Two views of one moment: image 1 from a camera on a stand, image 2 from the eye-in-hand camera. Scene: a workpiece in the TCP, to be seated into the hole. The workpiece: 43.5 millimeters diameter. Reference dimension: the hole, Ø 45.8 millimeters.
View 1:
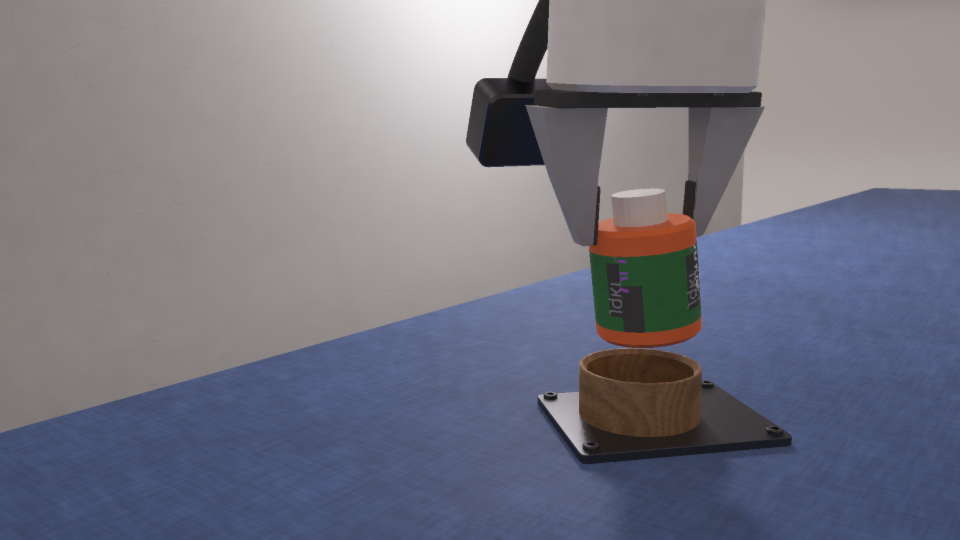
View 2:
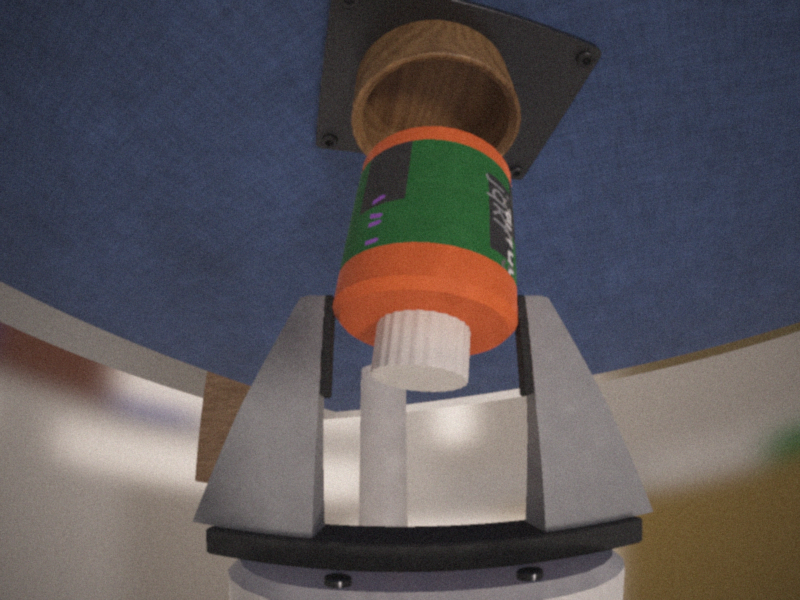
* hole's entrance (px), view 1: [639, 364]
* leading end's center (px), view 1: [648, 332]
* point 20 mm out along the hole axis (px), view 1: [640, 319]
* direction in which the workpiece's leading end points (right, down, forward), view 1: [0.12, 0.97, 0.21]
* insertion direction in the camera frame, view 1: [0.01, 0.99, 0.17]
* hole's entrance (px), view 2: [437, 126]
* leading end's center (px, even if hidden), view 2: [436, 179]
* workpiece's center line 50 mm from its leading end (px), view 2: [422, 339]
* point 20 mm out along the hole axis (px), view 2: [441, 171]
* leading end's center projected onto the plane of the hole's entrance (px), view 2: [433, 143]
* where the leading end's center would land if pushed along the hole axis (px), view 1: [647, 369]

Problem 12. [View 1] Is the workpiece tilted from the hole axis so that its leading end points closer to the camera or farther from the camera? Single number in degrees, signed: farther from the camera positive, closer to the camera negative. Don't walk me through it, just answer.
4

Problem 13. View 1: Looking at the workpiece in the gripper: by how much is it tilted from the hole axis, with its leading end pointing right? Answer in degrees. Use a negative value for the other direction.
5

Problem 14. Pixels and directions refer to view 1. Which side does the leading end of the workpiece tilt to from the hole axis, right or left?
right

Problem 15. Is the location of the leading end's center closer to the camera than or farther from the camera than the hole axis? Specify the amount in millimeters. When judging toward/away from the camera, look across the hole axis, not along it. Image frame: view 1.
closer, 6.3 mm

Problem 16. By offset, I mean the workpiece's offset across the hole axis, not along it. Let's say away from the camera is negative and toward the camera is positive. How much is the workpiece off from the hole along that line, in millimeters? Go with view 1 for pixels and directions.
+6.3 mm
